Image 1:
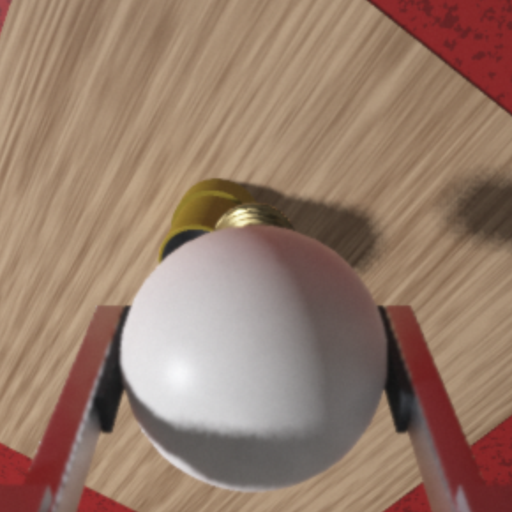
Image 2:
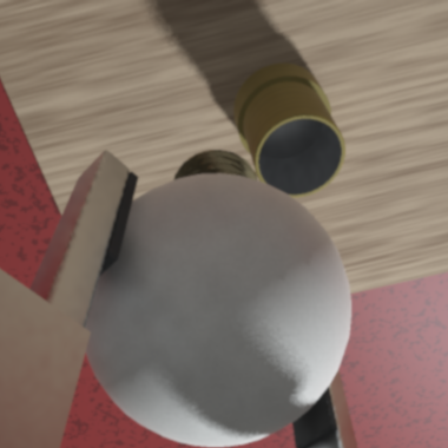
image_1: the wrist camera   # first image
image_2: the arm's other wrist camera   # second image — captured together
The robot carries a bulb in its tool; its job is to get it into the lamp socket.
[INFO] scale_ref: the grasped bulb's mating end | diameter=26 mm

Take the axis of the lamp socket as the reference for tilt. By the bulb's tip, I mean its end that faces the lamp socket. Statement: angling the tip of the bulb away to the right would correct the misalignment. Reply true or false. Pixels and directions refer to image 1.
true

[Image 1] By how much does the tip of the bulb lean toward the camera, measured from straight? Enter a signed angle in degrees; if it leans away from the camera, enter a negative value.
-3.1°

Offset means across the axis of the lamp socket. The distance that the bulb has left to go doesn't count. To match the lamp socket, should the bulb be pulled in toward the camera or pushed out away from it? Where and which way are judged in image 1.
Pushed out

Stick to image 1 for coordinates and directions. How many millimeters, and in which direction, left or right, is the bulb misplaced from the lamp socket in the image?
13.8 mm, right

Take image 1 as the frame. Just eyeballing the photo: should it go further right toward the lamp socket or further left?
It should go further left.

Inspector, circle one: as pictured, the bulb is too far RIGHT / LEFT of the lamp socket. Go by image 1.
Right
